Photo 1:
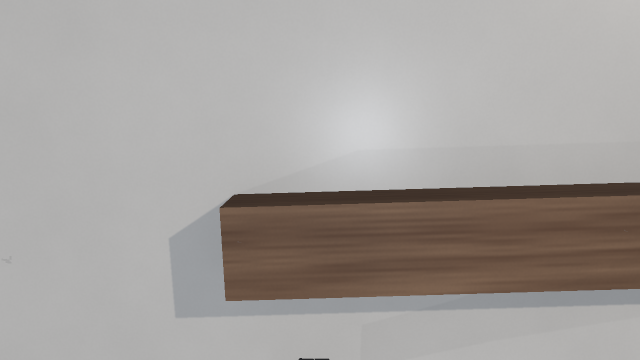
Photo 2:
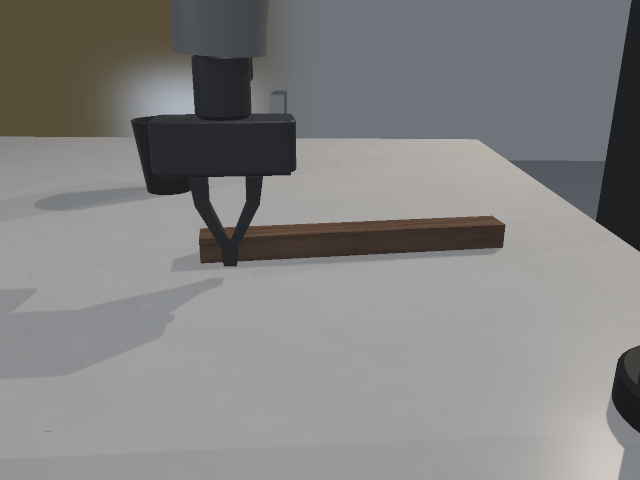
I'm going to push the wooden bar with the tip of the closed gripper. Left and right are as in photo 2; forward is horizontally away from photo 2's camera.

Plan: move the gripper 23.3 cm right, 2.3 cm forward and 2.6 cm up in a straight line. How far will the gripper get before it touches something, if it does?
All the way
